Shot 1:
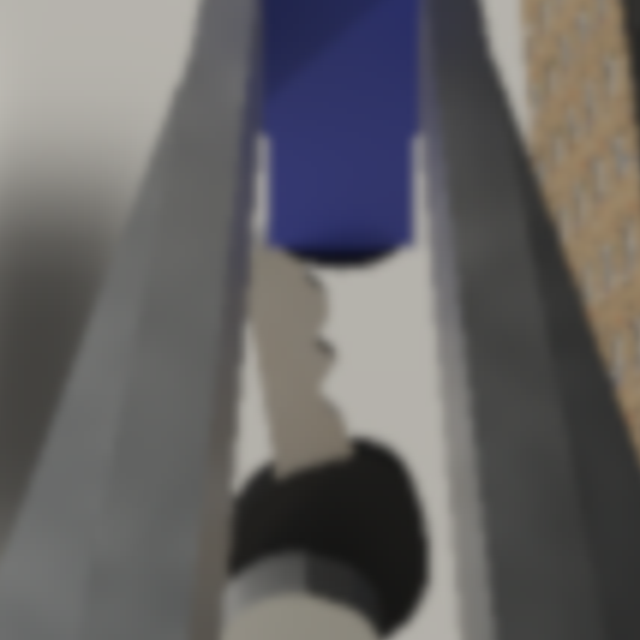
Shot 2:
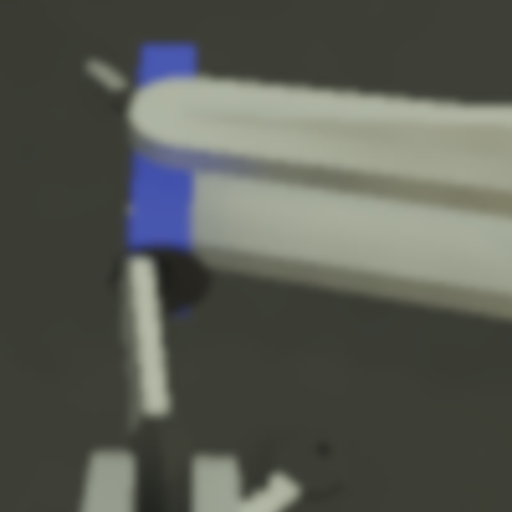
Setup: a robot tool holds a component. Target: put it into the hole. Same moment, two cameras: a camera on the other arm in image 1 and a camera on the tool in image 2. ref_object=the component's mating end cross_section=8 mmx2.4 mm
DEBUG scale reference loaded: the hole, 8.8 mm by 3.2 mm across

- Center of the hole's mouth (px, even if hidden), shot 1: (340, 220)
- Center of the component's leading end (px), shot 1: (274, 225)
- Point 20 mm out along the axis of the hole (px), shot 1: (340, 399)
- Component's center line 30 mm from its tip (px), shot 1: (321, 507)
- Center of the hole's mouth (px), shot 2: (160, 279)
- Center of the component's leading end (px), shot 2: (132, 261)
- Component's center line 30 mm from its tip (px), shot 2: (153, 473)
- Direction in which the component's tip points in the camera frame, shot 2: [-0.09, -0.77, 0.63]
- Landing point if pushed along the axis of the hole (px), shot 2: (133, 244)
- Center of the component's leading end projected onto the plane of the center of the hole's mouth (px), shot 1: (274, 196)
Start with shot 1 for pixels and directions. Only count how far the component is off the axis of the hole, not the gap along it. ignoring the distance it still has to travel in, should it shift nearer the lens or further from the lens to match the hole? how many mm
nearer the lens, 3.9 mm
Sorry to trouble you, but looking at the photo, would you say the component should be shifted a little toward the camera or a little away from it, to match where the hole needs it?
toward
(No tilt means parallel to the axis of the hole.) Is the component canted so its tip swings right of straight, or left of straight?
Left
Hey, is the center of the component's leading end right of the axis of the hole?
No
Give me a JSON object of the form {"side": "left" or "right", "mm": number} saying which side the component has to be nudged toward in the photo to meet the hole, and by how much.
{"side": "right", "mm": 6.5}
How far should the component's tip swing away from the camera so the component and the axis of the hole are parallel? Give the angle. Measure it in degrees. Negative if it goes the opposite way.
-7
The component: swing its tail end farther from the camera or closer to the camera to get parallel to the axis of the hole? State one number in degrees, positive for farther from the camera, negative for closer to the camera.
7
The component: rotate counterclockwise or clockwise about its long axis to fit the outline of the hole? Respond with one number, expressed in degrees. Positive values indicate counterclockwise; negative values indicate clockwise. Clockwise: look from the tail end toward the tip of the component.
12
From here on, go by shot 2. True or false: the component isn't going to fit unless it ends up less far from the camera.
False
